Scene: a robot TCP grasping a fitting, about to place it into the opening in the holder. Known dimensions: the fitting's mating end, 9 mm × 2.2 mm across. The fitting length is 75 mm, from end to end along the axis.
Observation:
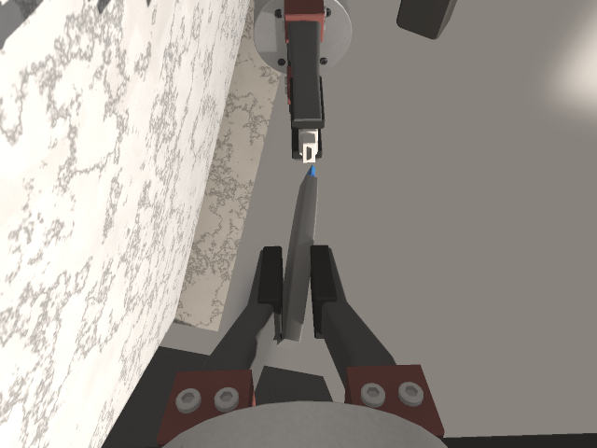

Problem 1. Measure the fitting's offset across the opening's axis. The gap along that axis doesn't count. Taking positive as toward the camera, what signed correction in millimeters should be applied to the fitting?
-16.2 mm
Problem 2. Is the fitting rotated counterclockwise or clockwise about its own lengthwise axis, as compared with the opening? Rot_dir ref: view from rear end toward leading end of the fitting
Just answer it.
Clockwise
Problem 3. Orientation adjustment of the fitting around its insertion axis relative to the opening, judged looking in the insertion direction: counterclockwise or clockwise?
counterclockwise
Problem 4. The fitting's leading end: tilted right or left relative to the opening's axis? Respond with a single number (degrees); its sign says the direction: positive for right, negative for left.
8
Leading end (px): (310, 171)
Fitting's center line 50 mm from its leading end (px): (297, 275)
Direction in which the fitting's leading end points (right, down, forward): [0.11, -0.81, 0.58]
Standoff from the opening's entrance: 28.1 mm
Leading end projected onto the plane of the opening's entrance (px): (307, 128)
